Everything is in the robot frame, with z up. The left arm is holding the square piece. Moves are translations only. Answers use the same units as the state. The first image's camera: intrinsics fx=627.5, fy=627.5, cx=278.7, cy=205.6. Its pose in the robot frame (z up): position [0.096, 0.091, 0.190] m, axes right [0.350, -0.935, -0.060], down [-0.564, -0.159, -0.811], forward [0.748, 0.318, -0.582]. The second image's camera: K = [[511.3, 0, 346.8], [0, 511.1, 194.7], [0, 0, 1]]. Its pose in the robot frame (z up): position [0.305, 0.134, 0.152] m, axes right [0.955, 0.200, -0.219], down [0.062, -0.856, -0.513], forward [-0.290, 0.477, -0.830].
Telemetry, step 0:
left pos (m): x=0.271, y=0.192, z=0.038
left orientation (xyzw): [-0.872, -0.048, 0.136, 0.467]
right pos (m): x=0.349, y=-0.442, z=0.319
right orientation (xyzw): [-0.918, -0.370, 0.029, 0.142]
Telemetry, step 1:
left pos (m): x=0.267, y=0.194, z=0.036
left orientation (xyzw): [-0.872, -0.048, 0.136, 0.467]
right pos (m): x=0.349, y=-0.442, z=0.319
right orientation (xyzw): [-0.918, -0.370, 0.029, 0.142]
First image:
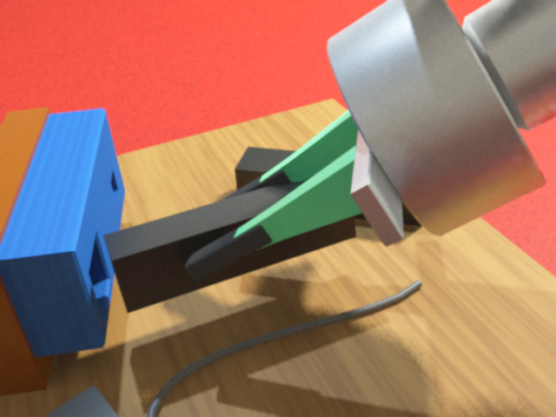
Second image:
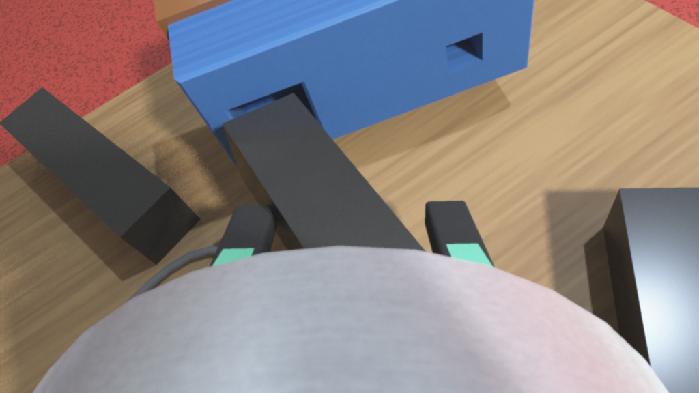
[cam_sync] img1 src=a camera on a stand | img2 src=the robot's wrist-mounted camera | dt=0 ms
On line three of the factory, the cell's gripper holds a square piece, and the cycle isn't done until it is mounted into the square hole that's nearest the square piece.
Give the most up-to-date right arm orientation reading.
[-0.918, -0.370, 0.029, 0.142]
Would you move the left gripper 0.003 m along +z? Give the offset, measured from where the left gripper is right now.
x=0.000, y=0.000, z=0.003
